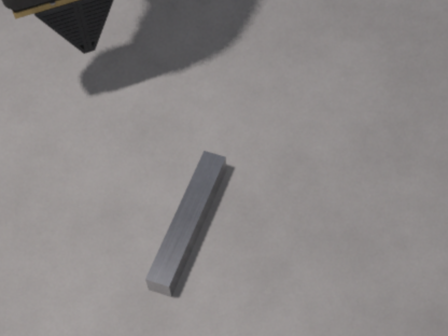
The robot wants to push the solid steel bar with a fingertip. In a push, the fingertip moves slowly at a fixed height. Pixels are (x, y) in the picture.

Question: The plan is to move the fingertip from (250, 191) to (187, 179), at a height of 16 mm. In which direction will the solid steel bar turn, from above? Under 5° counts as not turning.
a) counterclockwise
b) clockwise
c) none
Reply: a
